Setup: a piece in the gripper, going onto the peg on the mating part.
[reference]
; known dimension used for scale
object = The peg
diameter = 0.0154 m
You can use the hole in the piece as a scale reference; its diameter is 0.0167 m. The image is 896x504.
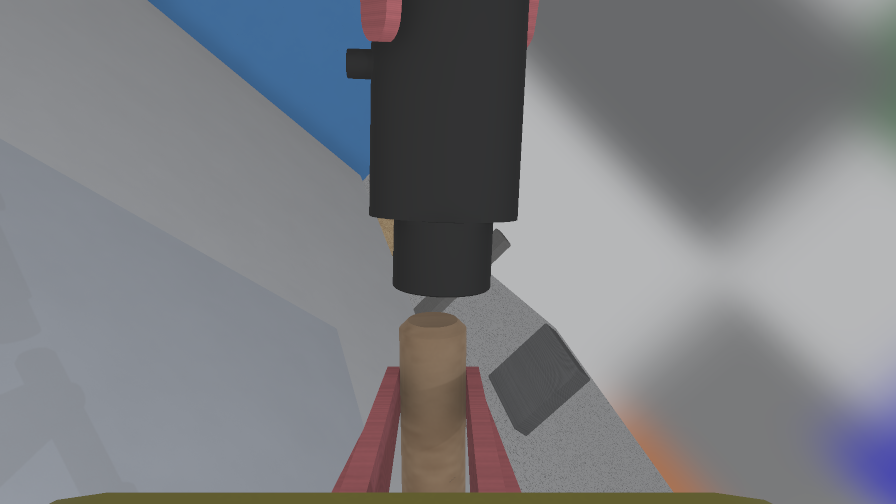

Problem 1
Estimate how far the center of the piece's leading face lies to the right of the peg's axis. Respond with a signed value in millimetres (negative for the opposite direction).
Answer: +1.9
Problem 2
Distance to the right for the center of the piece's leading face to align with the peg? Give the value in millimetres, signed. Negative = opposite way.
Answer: -1.9
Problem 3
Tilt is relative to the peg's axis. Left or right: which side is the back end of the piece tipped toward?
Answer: Right
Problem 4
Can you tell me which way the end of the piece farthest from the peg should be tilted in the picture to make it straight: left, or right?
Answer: Left
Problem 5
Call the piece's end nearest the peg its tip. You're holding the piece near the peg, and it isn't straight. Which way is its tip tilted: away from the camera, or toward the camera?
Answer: toward
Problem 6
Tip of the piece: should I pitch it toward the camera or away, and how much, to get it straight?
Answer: Away, 2°
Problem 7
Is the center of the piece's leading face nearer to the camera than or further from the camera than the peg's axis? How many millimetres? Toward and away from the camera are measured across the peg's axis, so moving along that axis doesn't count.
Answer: nearer, 6.2 mm
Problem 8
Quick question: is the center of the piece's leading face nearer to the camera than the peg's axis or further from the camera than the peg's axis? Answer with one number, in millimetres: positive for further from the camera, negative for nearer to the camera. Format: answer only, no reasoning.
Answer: -6.2
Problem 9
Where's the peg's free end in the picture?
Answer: (432, 319)
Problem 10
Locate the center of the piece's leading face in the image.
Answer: (441, 286)
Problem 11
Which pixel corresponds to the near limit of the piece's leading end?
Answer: (441, 297)
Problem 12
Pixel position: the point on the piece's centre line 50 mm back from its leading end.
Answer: (449, 42)
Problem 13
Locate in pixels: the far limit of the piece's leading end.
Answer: (441, 276)
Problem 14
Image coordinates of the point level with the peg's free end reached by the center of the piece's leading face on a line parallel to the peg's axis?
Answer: (441, 328)
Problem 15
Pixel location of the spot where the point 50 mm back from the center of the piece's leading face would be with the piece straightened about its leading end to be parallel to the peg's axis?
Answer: (440, 41)
